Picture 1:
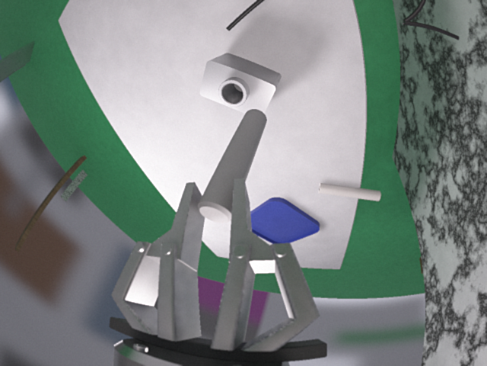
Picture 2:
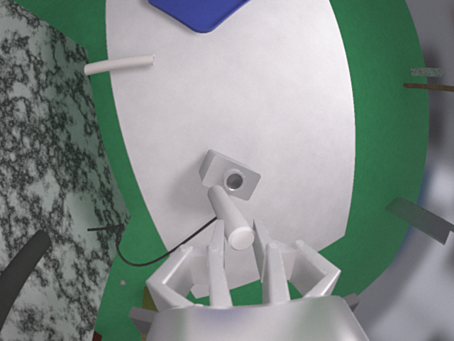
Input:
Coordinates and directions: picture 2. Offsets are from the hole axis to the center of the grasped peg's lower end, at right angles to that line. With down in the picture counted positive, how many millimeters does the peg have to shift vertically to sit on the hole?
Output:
6.3 mm

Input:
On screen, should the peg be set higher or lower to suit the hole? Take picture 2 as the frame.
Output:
lower

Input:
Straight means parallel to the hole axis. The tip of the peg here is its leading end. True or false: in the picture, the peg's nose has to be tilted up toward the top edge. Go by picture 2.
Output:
True

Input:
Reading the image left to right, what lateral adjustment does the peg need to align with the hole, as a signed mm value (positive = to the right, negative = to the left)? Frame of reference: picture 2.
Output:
+36.2 mm
